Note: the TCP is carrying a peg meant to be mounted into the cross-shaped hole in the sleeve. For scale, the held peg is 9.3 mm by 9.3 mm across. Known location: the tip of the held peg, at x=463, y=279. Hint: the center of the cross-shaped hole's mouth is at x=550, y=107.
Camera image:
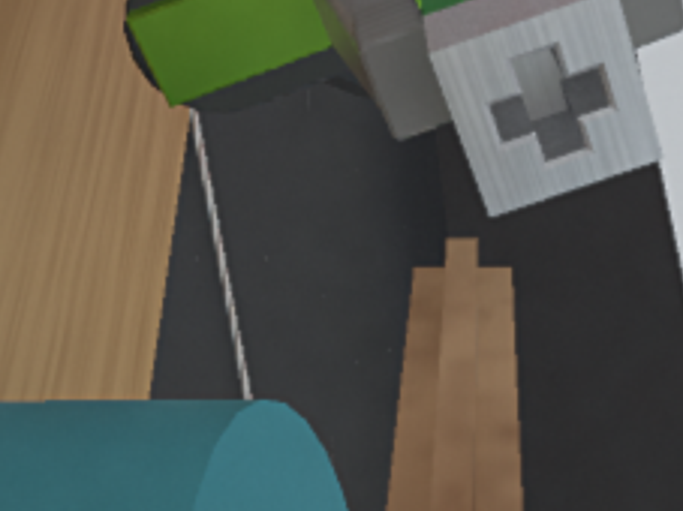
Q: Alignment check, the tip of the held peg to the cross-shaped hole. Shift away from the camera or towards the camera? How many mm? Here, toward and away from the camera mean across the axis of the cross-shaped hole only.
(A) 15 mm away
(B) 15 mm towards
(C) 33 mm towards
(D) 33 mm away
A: B
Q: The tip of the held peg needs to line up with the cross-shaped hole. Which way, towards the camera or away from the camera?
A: towards
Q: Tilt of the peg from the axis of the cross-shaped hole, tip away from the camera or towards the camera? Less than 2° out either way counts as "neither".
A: neither
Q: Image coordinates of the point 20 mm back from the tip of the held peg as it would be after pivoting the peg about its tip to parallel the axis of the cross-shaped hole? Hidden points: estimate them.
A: x=483, y=407
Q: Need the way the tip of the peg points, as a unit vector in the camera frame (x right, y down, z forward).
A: [0.00, -0.44, 0.90]
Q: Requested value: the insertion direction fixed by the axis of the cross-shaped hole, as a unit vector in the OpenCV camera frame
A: [-0.10, -0.41, 0.91]
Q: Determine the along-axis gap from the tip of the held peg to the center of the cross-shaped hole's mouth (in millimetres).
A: 1
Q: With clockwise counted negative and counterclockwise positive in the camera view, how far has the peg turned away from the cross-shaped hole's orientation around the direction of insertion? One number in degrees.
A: -17.7°
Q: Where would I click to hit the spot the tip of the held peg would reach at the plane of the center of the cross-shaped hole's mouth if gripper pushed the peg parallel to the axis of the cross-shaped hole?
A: x=462, y=275
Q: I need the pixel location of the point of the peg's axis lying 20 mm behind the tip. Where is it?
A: x=458, y=413
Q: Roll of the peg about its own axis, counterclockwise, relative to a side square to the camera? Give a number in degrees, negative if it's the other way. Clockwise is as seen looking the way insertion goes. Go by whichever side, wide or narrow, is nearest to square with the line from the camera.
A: 2.7
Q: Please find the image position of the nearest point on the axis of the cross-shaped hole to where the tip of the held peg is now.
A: x=551, y=110
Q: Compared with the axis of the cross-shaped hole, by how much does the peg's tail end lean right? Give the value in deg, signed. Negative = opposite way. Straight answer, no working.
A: -5.7
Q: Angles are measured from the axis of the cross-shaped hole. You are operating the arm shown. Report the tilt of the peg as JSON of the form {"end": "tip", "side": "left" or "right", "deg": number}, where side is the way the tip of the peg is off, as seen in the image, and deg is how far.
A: {"end": "tip", "side": "right", "deg": 5.7}
